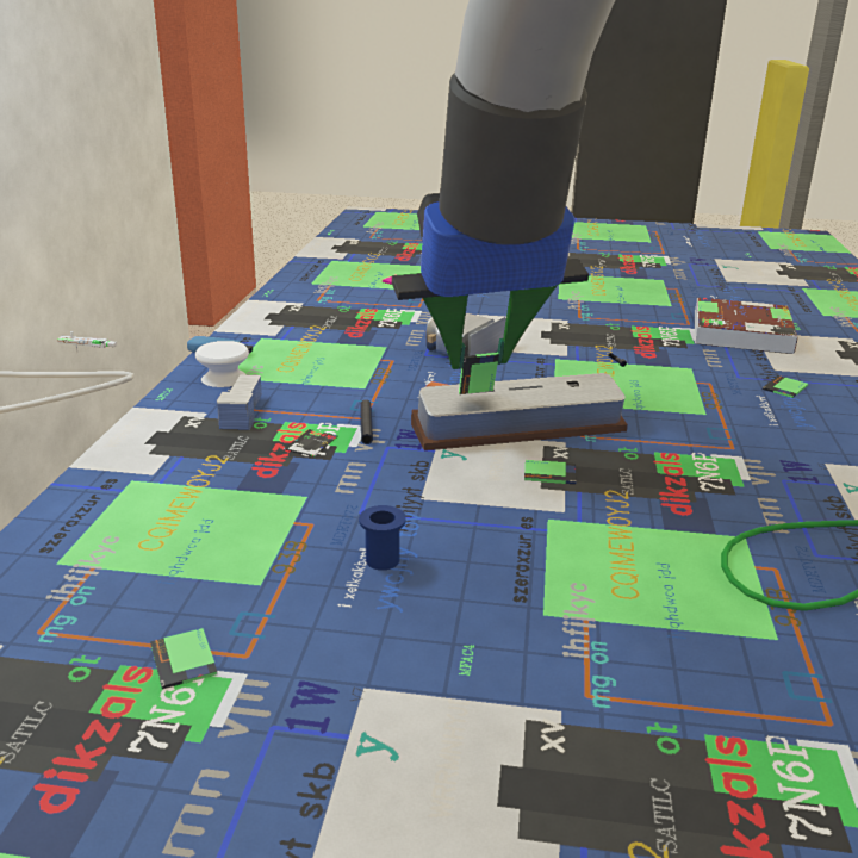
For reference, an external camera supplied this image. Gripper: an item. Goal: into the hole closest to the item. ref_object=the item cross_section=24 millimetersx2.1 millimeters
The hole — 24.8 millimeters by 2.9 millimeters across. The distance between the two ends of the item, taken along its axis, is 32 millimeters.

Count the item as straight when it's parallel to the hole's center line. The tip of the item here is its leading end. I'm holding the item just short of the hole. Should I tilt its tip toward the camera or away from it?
Toward the camera.
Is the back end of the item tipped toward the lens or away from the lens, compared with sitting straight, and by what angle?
Toward the lens, 8°
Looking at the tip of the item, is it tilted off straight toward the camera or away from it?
Away
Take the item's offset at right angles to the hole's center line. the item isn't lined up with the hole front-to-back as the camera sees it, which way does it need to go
back, away from the camera
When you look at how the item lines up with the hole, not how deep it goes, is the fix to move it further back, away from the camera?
Yes
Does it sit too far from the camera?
No.
